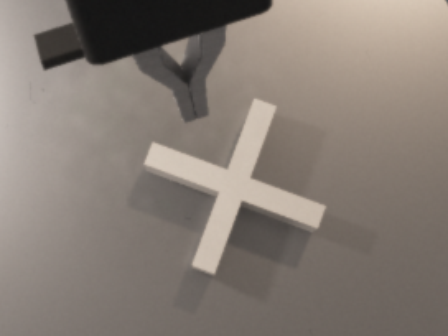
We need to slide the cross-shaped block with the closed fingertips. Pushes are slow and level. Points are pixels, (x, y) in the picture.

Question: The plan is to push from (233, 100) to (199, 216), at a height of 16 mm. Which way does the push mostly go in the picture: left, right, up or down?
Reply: down

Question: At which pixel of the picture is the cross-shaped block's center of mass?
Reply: (233, 187)

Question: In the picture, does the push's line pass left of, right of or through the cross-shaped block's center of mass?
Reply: Left of it

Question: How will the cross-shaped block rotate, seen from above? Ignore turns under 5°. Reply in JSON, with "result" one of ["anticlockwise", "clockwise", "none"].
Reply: {"result": "anticlockwise"}
